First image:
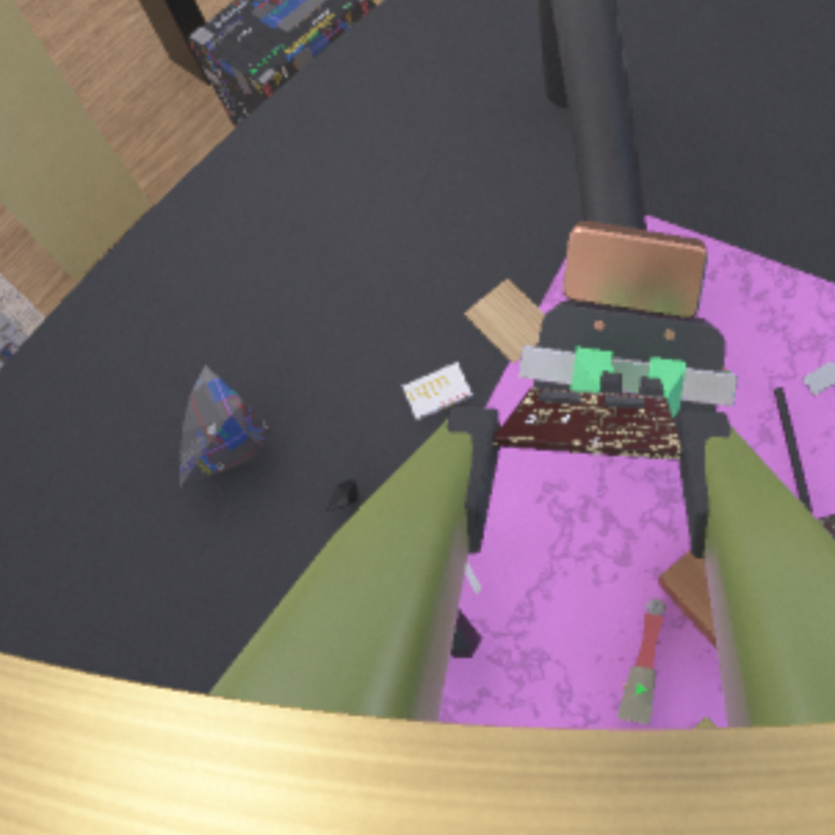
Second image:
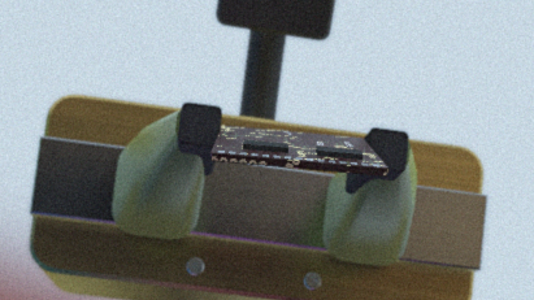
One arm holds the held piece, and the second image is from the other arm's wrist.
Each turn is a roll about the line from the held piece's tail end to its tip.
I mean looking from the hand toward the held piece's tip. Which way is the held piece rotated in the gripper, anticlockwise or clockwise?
Clockwise
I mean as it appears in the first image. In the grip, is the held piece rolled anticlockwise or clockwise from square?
Clockwise
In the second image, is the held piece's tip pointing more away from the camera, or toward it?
Toward
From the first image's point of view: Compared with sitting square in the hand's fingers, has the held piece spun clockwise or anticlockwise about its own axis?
Clockwise
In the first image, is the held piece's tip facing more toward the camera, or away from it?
Away
